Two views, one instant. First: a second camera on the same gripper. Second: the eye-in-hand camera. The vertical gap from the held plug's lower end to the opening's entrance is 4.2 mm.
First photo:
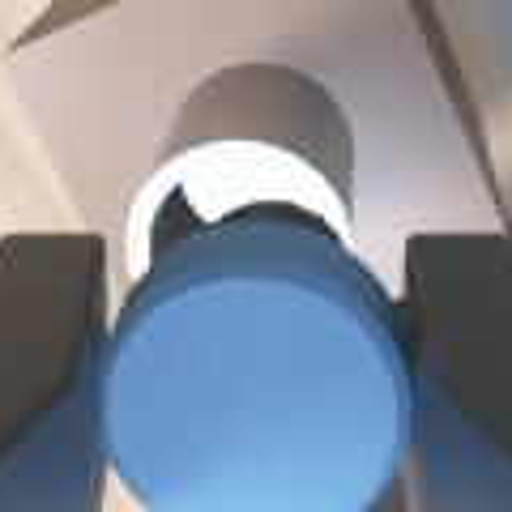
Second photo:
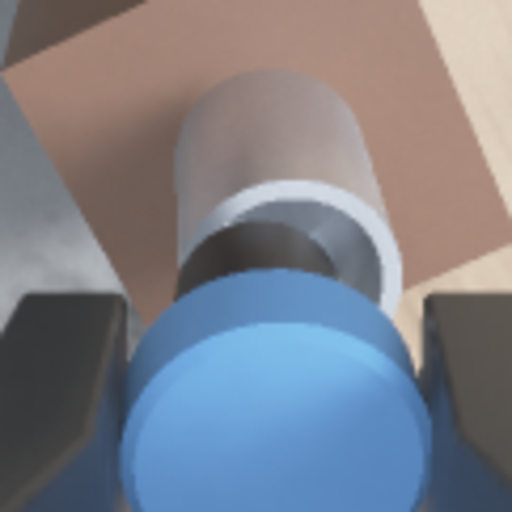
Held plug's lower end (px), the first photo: (272, 277)
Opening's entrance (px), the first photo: (238, 250)
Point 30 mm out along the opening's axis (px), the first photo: (208, 385)
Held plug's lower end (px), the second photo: (257, 295)
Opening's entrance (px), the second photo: (291, 284)
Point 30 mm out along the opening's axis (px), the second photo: (320, 457)
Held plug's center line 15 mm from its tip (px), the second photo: (267, 378)
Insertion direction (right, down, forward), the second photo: [-0.06, -0.49, 0.87]
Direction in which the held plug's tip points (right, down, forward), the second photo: [-0.06, -0.49, 0.87]
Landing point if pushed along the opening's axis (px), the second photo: (254, 275)
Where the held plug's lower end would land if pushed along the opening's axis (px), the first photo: (274, 261)
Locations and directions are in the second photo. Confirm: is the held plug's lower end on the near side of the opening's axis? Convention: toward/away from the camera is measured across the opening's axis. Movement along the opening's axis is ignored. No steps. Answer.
Yes
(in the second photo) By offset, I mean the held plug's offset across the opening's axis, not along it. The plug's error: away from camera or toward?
Toward the camera.
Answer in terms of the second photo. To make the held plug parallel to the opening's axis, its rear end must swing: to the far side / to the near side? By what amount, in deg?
0°
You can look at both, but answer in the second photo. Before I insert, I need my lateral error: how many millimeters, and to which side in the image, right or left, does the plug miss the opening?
3.1 mm, left
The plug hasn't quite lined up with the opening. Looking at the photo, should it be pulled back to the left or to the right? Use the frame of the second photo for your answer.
It should be pulled back to the right.
